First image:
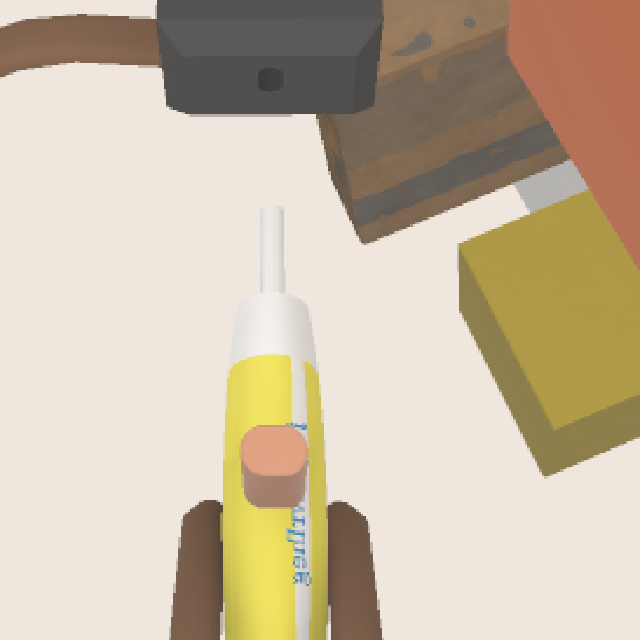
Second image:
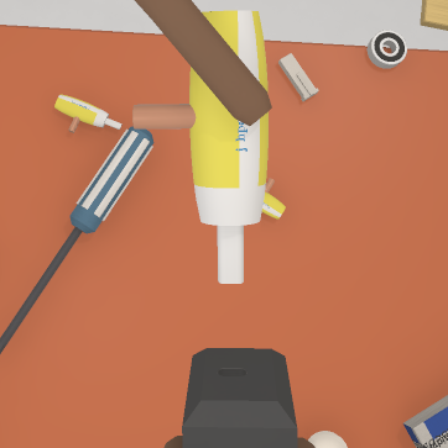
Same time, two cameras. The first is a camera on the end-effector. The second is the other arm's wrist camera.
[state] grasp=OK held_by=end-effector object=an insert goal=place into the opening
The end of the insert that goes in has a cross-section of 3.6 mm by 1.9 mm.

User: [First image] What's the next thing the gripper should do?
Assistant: It's lined up and straight, so guide it straight in.
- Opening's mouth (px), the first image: (270, 81)
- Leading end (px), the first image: (271, 213)
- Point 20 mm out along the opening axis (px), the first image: (272, 290)
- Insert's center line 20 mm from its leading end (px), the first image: (274, 460)
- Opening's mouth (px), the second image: (232, 371)
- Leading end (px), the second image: (231, 281)
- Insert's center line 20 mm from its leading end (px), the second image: (229, 138)
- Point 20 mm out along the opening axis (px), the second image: (230, 234)
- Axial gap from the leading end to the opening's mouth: 13 mm
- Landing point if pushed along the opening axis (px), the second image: (232, 371)
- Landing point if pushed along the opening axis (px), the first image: (270, 81)
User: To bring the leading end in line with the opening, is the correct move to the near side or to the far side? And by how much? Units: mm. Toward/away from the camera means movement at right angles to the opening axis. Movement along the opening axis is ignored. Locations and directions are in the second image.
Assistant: 0 mm
